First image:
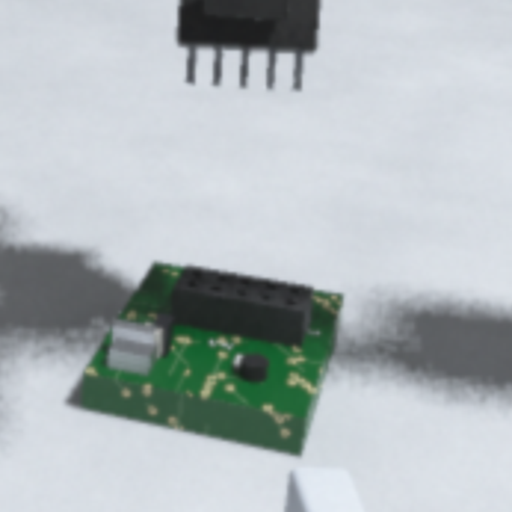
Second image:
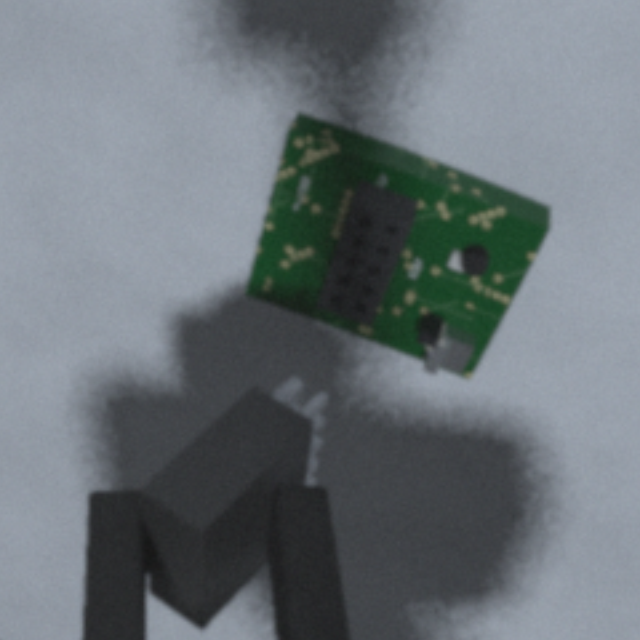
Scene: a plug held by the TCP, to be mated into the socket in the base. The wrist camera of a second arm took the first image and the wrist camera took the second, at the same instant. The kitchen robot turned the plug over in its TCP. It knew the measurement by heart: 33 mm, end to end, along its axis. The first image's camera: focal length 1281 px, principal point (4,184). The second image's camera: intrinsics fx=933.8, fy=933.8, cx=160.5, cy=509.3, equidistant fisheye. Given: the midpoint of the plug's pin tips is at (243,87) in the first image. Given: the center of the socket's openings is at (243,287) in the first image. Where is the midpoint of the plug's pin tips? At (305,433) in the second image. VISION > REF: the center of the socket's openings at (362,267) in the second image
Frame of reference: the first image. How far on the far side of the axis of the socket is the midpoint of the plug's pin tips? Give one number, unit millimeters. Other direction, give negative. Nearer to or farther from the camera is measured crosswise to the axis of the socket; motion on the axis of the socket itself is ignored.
0.6

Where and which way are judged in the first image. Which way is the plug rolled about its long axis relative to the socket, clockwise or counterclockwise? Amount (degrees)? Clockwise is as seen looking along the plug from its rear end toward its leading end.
counterclockwise, 10°

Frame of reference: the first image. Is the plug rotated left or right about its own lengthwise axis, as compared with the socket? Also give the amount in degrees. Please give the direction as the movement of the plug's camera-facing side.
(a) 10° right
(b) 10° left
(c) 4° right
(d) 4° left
a

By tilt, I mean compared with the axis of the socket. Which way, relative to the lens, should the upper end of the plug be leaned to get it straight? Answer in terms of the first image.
Toward the lens

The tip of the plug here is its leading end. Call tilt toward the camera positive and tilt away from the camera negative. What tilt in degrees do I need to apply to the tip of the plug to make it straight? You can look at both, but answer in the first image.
-21°
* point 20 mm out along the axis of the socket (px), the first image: (251,197)
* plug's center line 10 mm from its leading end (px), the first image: (246,35)
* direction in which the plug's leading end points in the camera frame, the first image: [-0.07, 1.00, 0.04]
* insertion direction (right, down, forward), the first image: [-0.01, 0.92, 0.39]
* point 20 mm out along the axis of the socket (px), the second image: (341,330)
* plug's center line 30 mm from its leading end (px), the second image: (187,550)
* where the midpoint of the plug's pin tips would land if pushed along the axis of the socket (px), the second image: (357,281)
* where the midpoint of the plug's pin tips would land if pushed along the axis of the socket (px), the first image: (225,284)

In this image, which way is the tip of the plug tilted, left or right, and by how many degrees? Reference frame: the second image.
Right, 20 degrees
